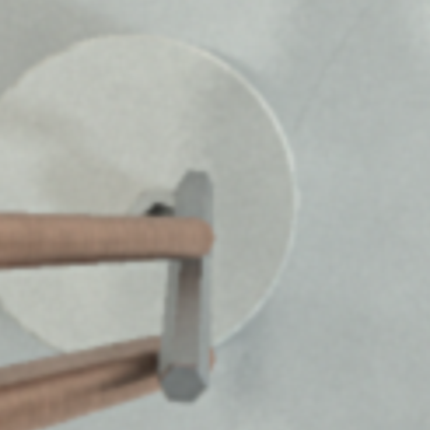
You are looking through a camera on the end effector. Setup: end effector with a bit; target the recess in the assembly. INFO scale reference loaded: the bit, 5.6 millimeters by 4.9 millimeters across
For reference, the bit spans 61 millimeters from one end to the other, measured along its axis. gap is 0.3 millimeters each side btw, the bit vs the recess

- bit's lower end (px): (195, 184)
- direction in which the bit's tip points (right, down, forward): [-0.05, -0.38, 0.92]
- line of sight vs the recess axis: 1 degree
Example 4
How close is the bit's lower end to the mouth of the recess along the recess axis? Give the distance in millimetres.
Unclear from nearly end-on: probably 0 to 18 mm. A side view would help.
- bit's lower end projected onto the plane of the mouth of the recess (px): (194, 185)
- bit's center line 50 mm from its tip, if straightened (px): (218, 171)
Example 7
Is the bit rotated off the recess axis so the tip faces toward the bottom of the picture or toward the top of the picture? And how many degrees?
up, 22 degrees
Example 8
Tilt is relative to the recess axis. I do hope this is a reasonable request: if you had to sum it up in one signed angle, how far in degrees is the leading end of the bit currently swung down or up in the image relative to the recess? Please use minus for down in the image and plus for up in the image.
+22°
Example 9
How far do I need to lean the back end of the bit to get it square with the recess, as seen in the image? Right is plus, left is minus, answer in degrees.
4°
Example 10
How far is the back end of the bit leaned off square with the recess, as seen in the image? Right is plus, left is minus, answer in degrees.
-4°
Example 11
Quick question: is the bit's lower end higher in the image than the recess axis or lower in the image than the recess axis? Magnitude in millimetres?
higher, 6 mm
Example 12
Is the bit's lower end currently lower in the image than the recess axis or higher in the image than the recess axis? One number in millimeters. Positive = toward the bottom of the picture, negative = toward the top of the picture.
-6
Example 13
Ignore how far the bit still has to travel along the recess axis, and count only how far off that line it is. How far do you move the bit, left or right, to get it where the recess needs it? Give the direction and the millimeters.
5 mm left
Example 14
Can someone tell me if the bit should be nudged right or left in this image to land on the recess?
It should be nudged left.
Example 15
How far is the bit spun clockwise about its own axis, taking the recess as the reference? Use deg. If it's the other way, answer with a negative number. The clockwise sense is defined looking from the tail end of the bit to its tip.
-15
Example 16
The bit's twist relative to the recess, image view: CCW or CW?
CCW
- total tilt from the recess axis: 22 degrees
